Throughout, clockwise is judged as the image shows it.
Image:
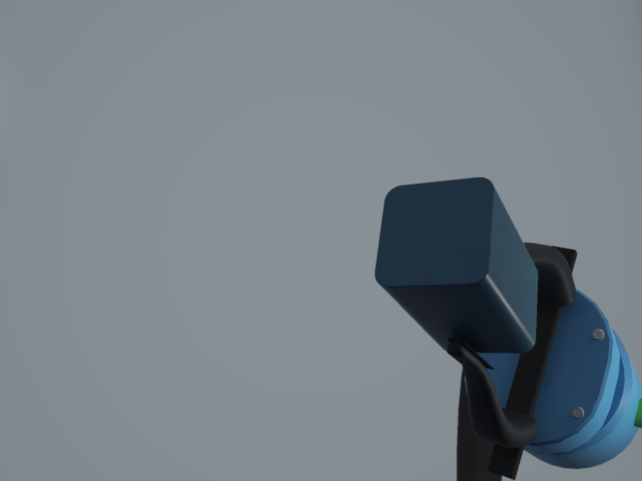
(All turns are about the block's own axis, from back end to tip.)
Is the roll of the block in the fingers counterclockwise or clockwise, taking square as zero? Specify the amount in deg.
counterclockwise, 14°
